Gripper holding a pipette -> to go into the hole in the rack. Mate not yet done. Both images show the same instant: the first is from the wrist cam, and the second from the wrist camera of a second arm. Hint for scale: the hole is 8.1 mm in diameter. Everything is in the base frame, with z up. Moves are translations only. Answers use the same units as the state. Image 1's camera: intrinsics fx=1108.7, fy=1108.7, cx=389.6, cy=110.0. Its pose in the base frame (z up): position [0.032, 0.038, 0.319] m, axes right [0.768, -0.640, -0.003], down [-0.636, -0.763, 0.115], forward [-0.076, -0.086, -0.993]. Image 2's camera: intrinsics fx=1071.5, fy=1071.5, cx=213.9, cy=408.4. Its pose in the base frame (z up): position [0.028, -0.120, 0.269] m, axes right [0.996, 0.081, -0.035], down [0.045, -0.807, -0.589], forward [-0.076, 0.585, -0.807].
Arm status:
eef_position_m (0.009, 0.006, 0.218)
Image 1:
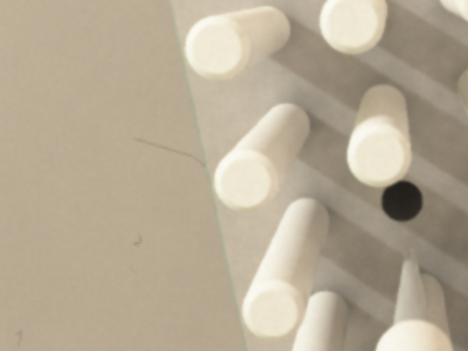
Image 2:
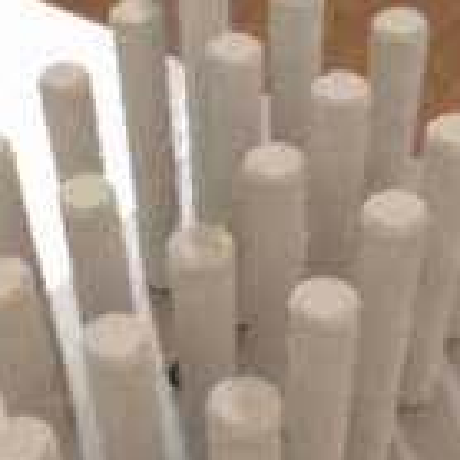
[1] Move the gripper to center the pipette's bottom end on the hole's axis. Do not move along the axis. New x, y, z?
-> (0.008, 0.006, 0.218)
